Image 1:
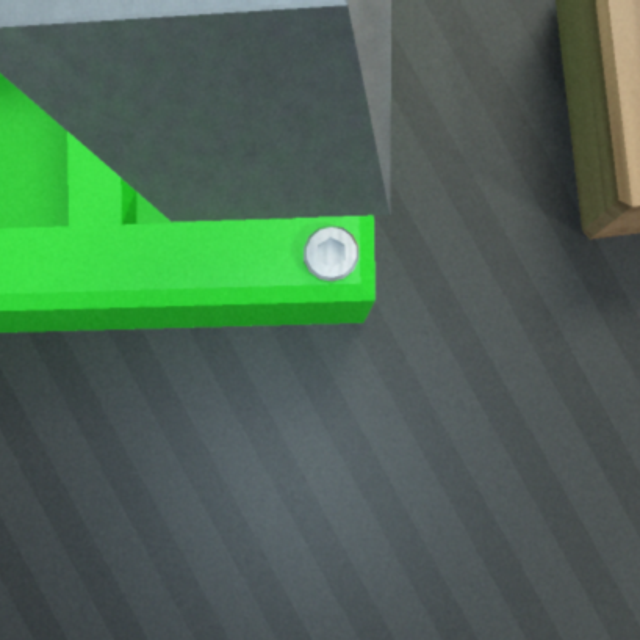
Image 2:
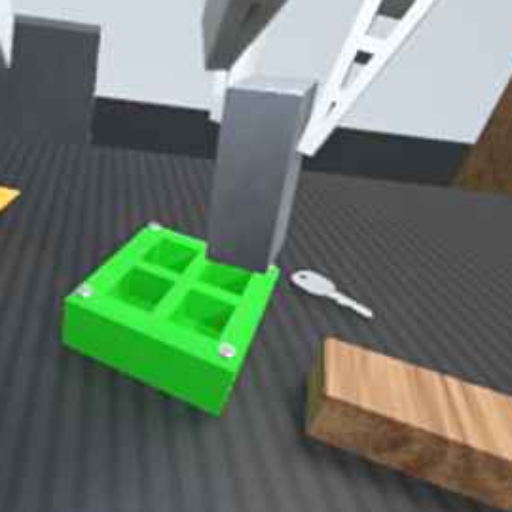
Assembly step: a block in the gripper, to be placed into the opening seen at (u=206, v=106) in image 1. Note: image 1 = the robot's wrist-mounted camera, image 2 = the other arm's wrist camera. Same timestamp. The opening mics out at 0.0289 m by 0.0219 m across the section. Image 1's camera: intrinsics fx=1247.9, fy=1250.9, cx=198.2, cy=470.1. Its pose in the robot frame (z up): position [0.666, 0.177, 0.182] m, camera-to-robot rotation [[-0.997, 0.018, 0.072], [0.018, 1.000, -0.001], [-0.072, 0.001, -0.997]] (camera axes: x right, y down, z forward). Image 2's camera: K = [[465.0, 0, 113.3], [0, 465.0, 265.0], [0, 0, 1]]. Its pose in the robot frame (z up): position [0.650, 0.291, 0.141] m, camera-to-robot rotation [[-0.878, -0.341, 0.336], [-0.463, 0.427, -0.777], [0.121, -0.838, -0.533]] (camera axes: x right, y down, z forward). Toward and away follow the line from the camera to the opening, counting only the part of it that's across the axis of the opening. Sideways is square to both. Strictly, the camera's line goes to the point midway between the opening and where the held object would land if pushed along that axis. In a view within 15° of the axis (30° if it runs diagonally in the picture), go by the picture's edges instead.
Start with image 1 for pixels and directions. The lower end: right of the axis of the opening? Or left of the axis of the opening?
right

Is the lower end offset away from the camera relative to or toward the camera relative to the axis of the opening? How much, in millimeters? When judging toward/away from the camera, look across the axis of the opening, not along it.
toward, 9 mm

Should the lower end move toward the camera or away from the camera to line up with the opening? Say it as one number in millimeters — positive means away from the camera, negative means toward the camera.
+9

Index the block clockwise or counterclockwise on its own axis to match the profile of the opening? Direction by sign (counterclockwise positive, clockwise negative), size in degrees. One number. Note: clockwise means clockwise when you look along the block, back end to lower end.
+1

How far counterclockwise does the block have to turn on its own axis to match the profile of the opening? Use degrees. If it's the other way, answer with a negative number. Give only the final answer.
+1
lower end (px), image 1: [279, 71]
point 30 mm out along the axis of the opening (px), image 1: [186, 20]
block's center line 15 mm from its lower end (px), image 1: [257, 17]
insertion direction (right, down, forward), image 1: [0.07, 0.00, 1.00]
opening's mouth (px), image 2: [203, 312]
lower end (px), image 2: [245, 250]
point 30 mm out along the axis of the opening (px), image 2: [221, 251]
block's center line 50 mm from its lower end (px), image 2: [270, 103]
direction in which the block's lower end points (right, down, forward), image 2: [-0.01, 0.87, 0.50]
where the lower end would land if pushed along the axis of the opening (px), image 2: [219, 331]
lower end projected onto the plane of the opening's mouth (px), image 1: [282, 167]
